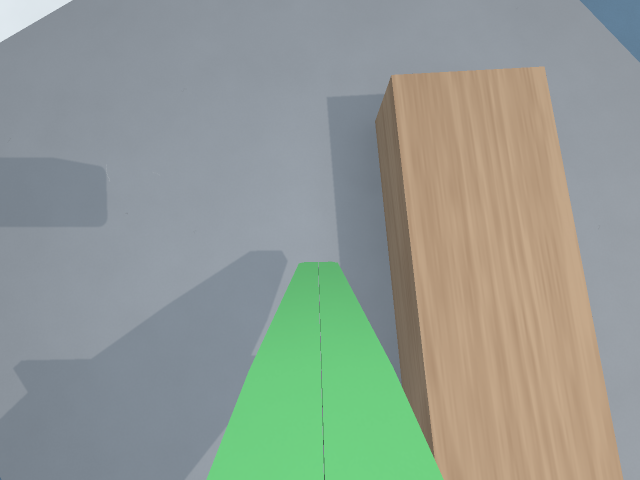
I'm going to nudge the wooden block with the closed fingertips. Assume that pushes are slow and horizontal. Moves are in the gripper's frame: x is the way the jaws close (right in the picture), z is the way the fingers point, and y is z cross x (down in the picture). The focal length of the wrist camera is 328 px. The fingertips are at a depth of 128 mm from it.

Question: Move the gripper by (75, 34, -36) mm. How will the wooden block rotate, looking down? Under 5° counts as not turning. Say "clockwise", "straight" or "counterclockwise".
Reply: counterclockwise

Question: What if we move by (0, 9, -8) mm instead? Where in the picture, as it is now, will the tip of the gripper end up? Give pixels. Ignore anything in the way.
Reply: (318, 296)

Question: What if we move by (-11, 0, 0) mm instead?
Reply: (290, 266)

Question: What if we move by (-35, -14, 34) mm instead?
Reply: (237, 193)
